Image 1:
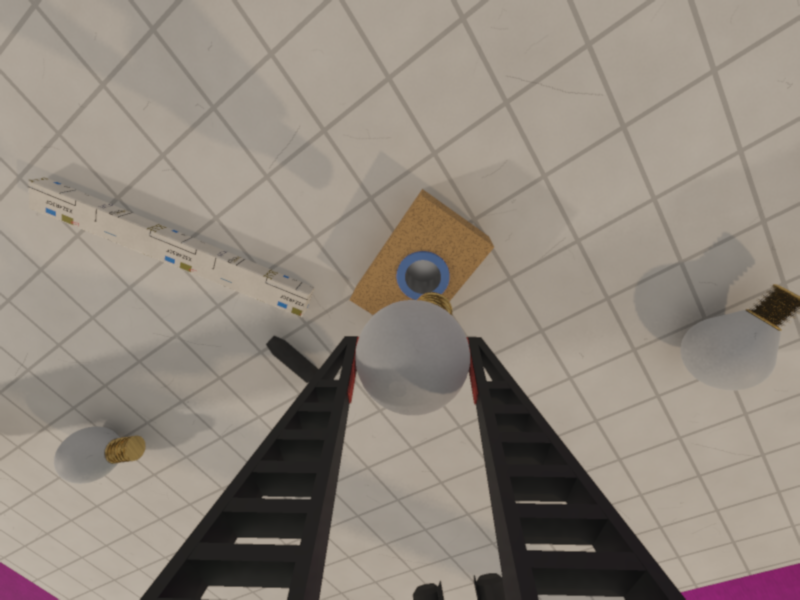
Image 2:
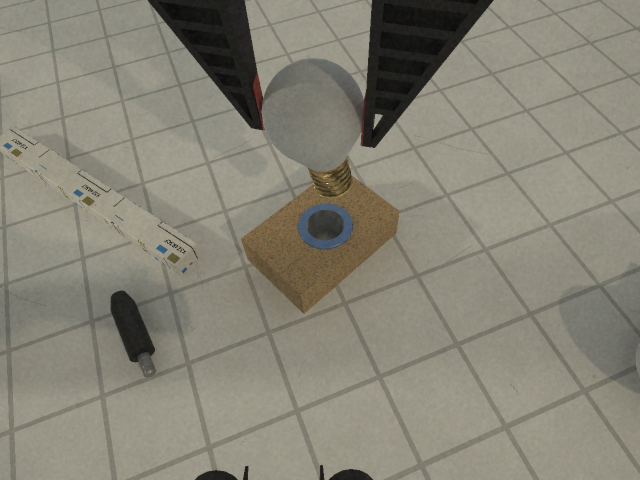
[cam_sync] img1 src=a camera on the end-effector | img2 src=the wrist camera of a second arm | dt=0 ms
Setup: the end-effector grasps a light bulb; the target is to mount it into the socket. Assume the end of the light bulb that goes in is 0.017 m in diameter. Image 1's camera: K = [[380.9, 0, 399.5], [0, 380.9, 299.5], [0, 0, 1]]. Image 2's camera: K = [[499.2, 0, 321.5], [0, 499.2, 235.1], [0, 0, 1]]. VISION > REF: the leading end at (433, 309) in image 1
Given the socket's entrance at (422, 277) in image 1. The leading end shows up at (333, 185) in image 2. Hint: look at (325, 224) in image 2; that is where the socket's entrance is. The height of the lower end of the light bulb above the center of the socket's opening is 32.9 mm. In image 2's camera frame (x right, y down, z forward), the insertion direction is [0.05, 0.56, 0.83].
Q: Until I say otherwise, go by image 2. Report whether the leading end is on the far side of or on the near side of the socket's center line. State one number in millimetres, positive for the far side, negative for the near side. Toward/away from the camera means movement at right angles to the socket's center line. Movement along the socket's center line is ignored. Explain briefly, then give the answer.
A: Image 2: leading end at (333, 185), socket at (325, 224)
Image 1: leading end at (433, 309), socket at (422, 277)
Let g be the gap along the axis, d the offset away from image 2's camera, and s the offset to the right in image 2
s ≈ 4.8 mm
In image 2 it looks 16.5 mm out along the axis: 0.58 g + 0.81 d - 0.01 s = 16.5
In image 1 it looks 13.3 mm out along the axis: 0.36 g - 0.89 d - 0.28 s = 13.3
Solving: g = 32.9 mm, d = -3.1 mm
Answer: -3.1
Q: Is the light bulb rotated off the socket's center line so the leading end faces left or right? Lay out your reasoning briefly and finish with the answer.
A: Leading end at (333, 185)
50 mm back along its center line: (306, 87)
If it were straight, that would be at (330, 91)
The difference has a component of 23.7 px left
At about 2.9 px/mm, that's 23.7 / 2.9 = 8.2 mm
Its back end leans asin(8.2 / 50) = 9° that way, so its leading end points right
Answer: right
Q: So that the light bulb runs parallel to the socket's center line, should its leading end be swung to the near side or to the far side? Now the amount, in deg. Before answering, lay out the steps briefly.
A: If it were straight, the light bulb would be seen about 40° from end-on
It's seen about 45° from end-on
Its back end leans 45 - 40 = 5° to the far side, so its leading end points to the near side
Answer: 5° to the far side
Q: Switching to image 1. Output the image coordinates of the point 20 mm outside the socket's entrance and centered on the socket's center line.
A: (421, 293)
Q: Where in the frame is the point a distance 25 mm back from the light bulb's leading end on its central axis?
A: (421, 337)
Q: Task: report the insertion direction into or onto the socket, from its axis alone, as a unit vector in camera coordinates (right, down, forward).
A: [0.08, -0.42, 0.91]
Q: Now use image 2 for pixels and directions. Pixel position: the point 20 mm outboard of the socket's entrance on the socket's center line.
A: (323, 199)
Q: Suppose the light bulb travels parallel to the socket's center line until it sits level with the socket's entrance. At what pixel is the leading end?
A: (335, 229)
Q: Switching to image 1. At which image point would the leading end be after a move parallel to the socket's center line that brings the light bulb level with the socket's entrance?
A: (433, 281)
